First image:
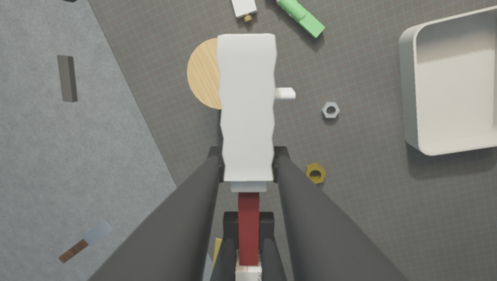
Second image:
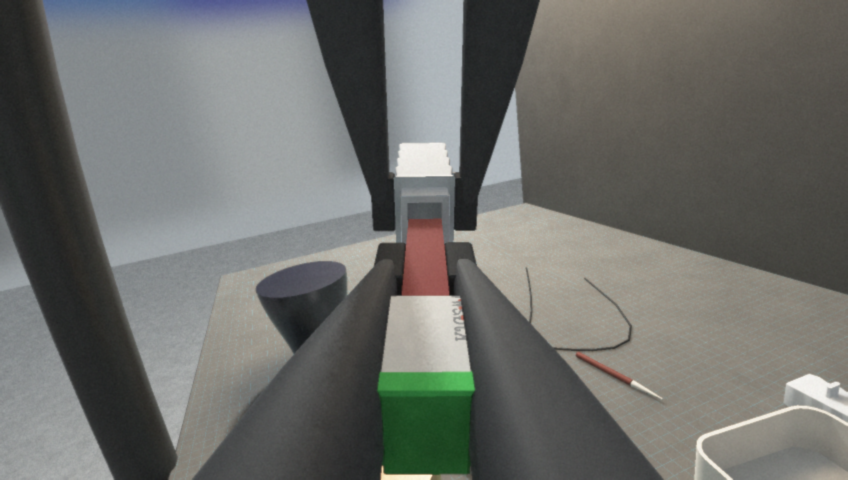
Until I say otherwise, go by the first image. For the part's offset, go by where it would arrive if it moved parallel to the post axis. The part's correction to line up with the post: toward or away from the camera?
Away

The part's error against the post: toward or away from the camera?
Toward
